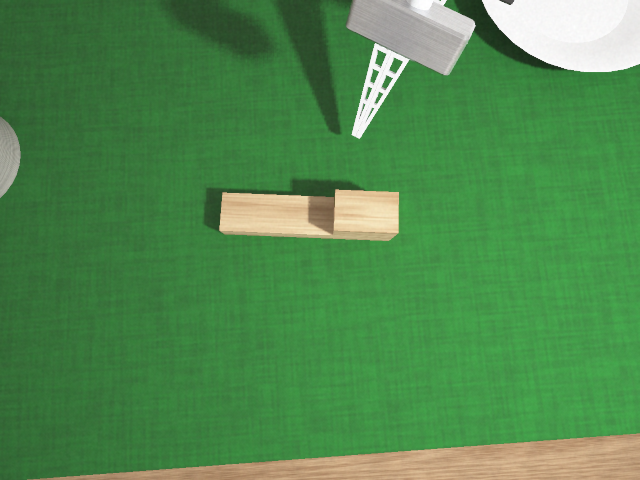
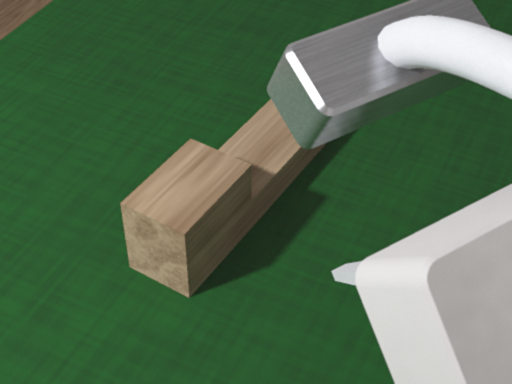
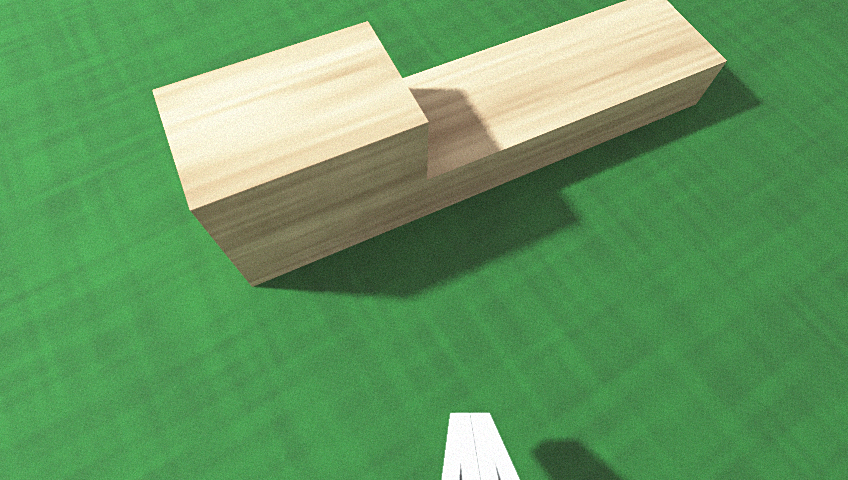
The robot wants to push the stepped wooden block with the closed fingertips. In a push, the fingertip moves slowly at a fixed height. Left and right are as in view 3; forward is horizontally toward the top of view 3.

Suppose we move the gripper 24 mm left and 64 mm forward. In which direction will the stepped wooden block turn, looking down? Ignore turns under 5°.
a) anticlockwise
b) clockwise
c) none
b

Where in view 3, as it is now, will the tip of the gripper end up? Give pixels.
(363, 153)

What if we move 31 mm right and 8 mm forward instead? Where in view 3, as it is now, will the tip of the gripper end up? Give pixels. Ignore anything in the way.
(618, 378)

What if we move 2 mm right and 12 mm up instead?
(484, 413)
